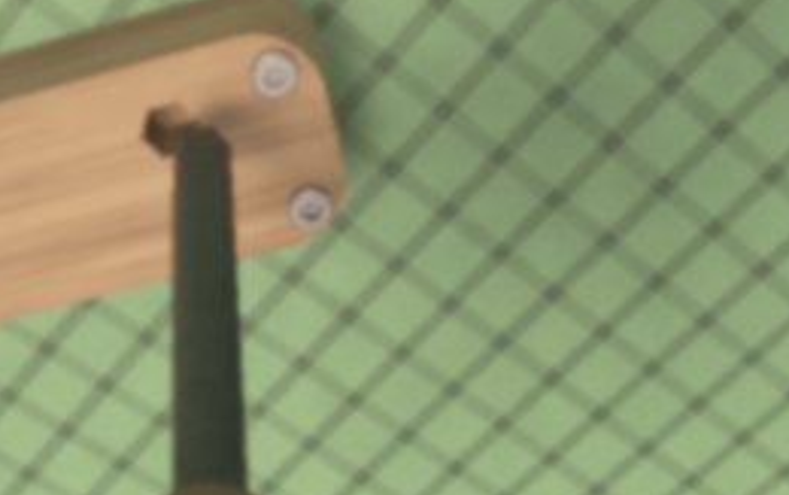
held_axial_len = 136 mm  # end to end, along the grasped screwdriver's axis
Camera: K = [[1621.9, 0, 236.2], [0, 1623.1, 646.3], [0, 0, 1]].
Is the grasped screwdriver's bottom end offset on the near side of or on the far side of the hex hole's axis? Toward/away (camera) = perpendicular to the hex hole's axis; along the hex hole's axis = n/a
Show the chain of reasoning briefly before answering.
Tip at [201, 149], hex hole at [170, 131]
Gap along the axis ≈ 8.1 mm
Pushed straight in, it lands at [202, 121]
Its miss has a component of 11.0 px to the near side
Scale that way ≈ 7.38 px/mm
Offset = 11.0 / 7.38 = 1.5 mm
Answer: Near side
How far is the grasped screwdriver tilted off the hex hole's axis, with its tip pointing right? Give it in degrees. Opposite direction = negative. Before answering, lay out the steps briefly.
Tip at [201, 149]
50 mm back along its center line: [208, 389]
If it were straight, that would be at [200, 373]
The difference has a component of 7.8 px right
At about 9.74 px/mm, that's 7.8 / 9.74 = 0.8 mm
Its tail end leans asin(0.8 / 50) = 1° that way, so its tip points left
Answer: -1
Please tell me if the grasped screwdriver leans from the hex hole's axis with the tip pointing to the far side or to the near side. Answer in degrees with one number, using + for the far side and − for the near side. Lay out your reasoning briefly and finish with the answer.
Tip at [201, 149]
50 mm back along its center line: [208, 389]
If it were straight, that would be at [200, 373]
The difference has a component of 15.3 px to the far side
At about 8.21 px/mm, that's 15.3 / 8.21 = 1.9 mm
Its tail end leans asin(1.9 / 50) = 2° that way, so its tip points to the near side
Answer: -2
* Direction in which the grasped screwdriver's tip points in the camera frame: [-0.03, -0.71, 0.70]
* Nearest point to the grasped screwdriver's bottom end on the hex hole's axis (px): [169, 160]
